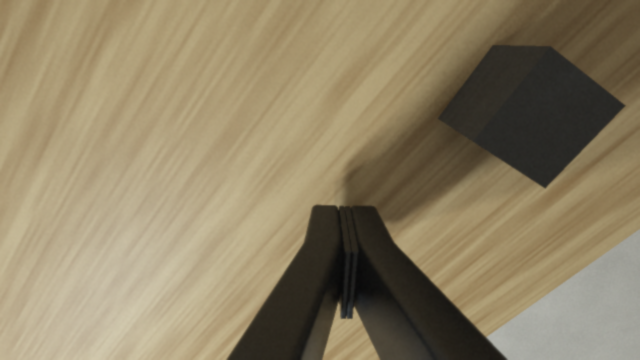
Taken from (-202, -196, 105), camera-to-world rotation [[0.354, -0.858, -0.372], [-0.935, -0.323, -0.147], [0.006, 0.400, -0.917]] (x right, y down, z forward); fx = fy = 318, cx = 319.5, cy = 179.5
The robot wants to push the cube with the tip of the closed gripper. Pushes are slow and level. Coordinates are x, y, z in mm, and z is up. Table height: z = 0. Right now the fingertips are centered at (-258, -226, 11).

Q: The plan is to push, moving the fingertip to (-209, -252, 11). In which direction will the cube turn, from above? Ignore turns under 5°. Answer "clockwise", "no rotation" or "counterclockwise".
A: no rotation

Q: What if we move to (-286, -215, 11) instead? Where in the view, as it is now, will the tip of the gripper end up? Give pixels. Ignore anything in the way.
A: (289, 286)
